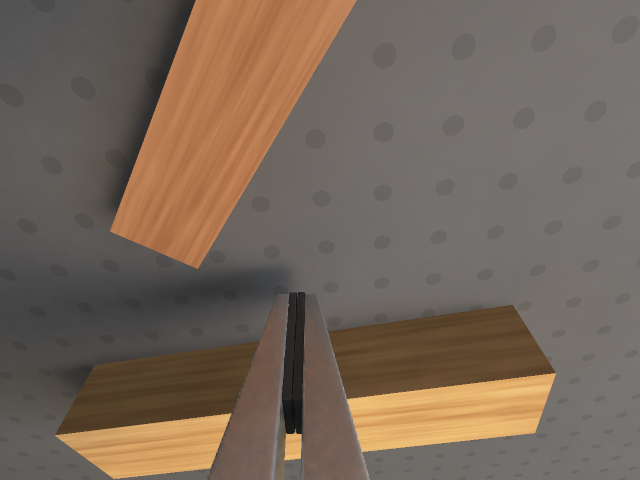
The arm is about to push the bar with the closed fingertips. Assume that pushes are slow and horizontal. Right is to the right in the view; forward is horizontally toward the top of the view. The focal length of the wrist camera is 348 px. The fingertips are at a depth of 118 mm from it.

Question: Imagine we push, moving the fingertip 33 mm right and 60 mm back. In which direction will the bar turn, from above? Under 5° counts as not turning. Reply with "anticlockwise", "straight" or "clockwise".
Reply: clockwise

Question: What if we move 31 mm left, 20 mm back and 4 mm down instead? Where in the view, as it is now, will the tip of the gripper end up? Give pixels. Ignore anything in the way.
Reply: (218, 341)

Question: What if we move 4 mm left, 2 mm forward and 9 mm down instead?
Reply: (287, 286)

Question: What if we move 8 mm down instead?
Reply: (298, 291)

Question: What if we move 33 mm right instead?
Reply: (395, 308)
